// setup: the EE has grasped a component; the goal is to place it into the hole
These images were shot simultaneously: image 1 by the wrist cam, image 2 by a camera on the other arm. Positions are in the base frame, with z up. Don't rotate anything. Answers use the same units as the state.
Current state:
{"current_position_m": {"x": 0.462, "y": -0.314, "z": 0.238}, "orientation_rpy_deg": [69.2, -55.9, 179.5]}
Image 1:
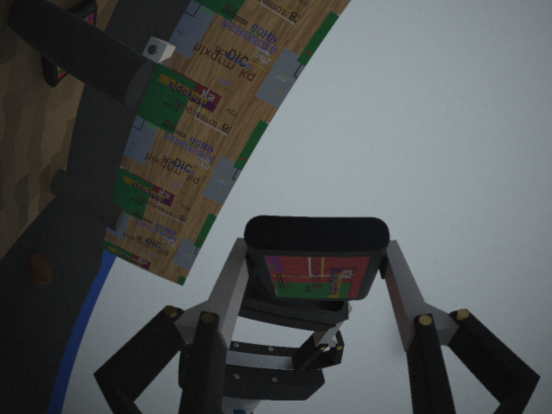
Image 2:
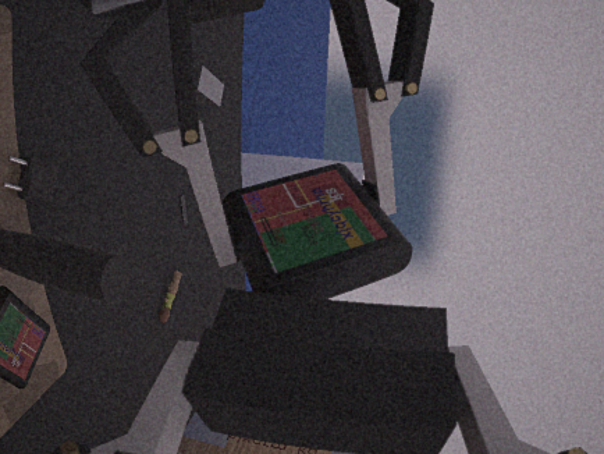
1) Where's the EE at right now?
{"x": 0.462, "y": -0.314, "z": 0.238}
